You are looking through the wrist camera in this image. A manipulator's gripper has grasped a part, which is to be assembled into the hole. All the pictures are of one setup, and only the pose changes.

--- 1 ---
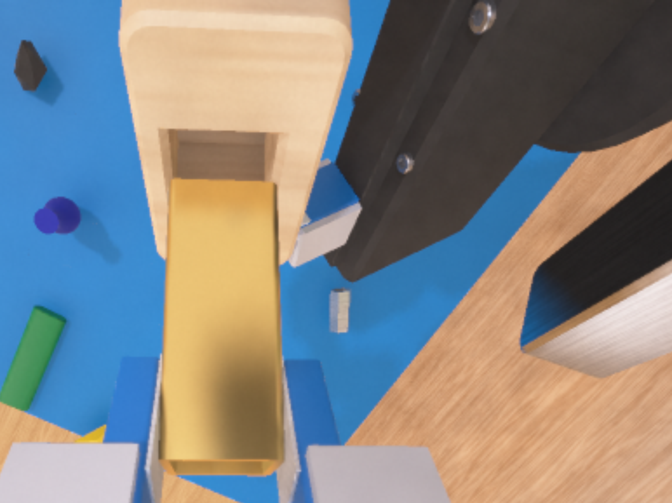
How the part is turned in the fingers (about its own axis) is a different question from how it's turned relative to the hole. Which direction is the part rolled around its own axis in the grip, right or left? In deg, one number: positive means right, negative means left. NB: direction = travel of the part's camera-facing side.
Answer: 0.0
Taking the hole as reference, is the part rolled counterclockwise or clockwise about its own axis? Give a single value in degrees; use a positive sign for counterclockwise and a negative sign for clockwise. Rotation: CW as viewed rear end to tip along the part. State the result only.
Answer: 0.0
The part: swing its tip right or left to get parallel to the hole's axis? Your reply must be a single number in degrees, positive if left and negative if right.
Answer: 0.0
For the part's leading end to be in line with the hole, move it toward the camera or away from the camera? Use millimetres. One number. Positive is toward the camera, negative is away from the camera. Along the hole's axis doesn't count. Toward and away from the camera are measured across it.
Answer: 0.0
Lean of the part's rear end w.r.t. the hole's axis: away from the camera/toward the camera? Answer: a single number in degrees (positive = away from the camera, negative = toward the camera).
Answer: 0.0
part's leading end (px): (222, 218)
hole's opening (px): (222, 181)
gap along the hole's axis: 8.8 mm

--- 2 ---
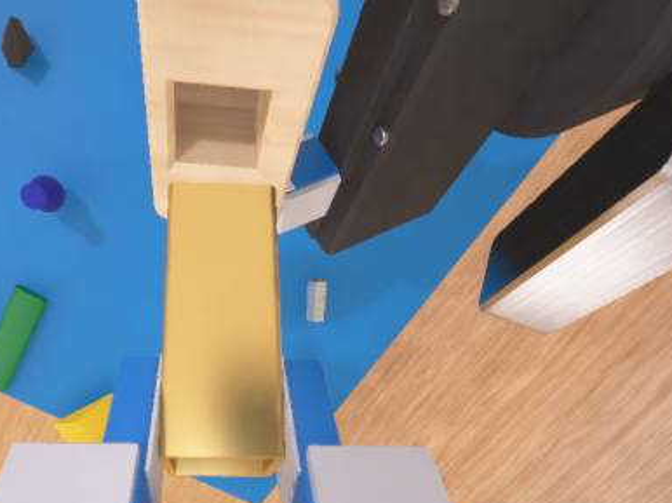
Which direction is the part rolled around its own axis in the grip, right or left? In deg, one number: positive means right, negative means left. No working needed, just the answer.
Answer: 0.0
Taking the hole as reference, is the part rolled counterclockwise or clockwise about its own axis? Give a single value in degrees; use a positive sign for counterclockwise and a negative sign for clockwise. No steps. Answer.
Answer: 3.3
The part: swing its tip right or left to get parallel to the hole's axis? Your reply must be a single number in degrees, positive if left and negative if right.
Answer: -0.2
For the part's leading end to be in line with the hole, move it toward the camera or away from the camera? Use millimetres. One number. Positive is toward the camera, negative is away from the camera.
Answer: -4.9
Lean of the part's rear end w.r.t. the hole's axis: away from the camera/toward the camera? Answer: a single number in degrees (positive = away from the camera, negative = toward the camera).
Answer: -1.7
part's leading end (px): (221, 221)
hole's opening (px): (219, 135)
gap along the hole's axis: 26.6 mm

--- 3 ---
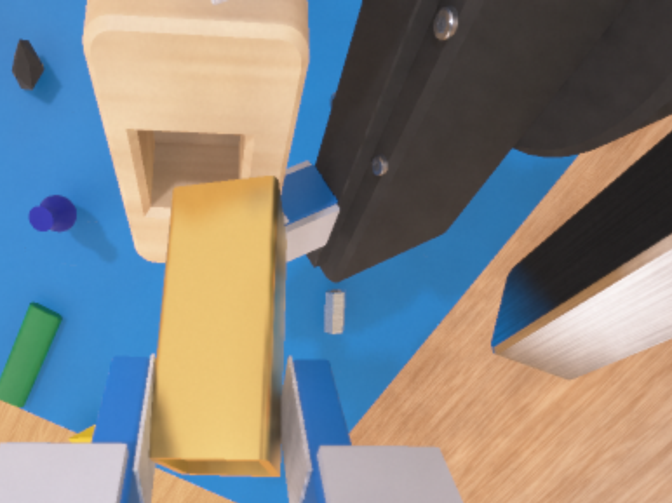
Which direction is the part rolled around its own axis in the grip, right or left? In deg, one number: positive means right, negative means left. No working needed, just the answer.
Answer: -14.7
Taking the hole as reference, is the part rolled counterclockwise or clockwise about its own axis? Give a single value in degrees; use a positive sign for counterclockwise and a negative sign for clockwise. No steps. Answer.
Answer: 14.7
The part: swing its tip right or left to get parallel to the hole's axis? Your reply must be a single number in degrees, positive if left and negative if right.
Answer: 2.3
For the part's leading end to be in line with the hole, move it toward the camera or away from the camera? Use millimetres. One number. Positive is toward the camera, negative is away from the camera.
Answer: -2.2
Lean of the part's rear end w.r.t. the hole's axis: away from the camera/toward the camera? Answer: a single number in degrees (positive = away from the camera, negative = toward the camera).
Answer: 0.0
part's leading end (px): (233, 218)
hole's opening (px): (193, 181)
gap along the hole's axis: 10.4 mm

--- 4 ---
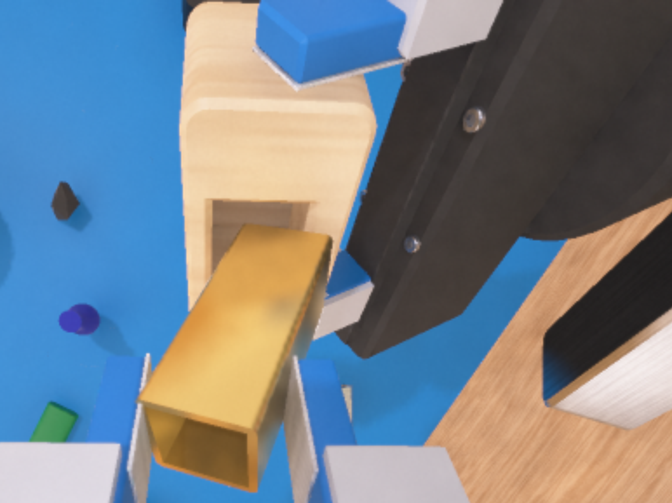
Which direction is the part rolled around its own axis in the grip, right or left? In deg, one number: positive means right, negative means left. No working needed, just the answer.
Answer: -5.9
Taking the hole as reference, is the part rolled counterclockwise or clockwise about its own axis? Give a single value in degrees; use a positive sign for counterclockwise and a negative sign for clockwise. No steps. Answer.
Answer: 7.1
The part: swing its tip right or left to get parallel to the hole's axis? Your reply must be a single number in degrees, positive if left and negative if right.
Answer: 19.2
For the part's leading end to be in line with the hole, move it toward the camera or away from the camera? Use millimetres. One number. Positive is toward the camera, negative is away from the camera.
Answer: 2.6
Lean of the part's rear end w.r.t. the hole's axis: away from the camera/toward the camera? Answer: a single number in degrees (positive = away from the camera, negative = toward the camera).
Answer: -10.4
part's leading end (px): (284, 270)
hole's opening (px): (256, 247)
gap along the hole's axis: 5.4 mm

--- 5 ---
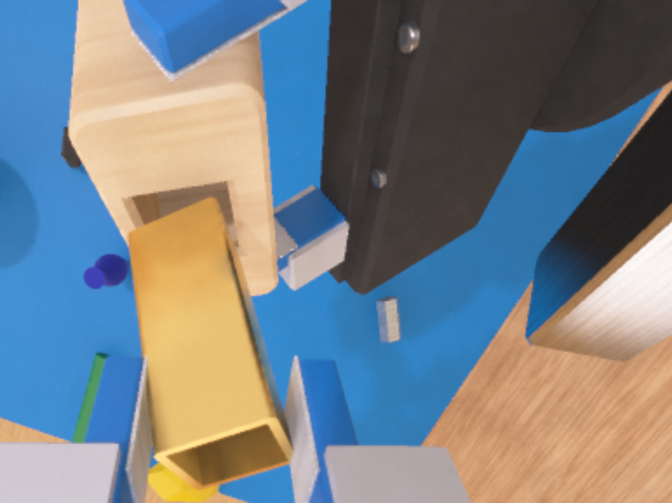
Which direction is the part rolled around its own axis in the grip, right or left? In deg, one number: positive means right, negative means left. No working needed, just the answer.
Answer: -20.3
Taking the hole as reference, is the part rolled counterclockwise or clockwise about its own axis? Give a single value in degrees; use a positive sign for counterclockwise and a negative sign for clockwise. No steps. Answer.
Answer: 8.0
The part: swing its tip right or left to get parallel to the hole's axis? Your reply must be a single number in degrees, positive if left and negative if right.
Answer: -7.5
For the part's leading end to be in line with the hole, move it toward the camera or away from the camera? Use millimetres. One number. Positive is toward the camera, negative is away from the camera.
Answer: -2.1
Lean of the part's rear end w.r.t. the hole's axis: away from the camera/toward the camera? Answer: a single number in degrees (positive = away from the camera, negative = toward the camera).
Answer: -12.0
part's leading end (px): (187, 251)
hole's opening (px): (189, 229)
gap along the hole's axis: 7.5 mm

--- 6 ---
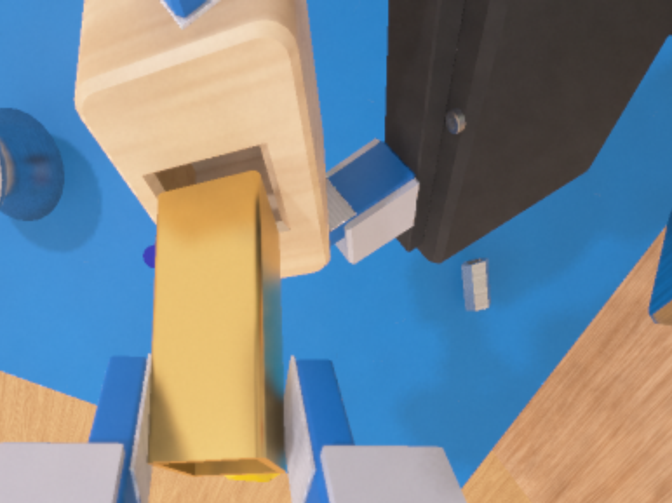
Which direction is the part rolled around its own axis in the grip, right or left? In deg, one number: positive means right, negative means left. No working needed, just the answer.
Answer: -19.9
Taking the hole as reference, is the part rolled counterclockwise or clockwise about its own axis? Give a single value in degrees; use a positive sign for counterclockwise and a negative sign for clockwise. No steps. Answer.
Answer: 0.0
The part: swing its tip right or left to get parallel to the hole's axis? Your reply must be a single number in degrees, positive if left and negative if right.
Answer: -0.2
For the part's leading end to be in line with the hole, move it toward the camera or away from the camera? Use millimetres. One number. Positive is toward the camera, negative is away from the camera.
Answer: 0.0
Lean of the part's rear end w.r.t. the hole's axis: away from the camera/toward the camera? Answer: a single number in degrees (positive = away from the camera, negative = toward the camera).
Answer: 0.1
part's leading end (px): (222, 218)
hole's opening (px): (222, 205)
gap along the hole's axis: 3.0 mm

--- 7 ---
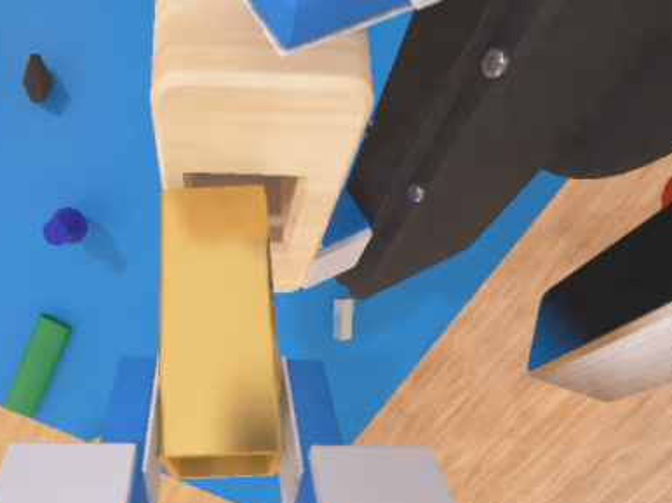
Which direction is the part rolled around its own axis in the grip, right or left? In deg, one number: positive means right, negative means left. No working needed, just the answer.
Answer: -3.4
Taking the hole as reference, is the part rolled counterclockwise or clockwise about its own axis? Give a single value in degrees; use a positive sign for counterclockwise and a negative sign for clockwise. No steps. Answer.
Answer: 3.4
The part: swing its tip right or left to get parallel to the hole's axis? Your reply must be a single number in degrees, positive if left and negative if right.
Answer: -2.0
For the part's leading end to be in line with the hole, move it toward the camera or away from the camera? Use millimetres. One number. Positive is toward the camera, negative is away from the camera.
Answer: -2.0
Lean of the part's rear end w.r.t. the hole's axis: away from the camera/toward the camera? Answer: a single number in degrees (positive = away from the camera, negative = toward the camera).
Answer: -3.8
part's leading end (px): (215, 226)
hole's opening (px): (241, 217)
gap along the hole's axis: 3.6 mm

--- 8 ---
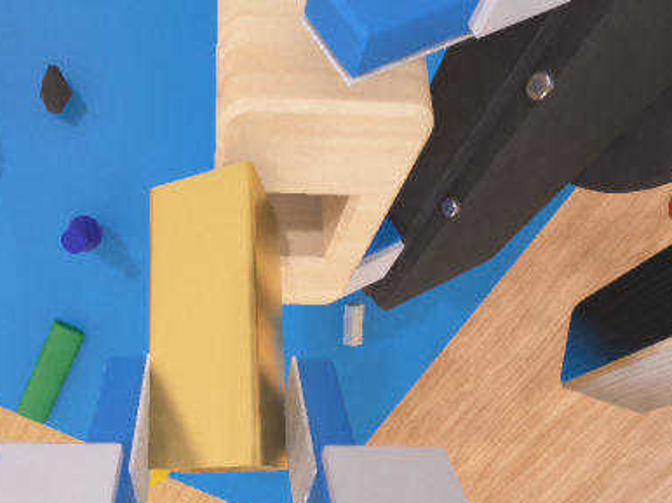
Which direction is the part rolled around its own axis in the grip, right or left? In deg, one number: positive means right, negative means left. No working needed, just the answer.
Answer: -23.0
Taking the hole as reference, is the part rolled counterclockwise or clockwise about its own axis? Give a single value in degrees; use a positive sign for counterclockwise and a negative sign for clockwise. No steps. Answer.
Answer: 23.1
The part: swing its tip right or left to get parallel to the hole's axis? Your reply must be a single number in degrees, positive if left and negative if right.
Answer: -0.8
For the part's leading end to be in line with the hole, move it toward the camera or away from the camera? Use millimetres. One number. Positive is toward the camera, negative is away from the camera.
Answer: -11.3
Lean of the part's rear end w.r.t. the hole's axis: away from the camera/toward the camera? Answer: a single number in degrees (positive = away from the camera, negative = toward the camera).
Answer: 5.7
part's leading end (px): (218, 208)
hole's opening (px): (289, 234)
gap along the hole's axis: 1.9 mm
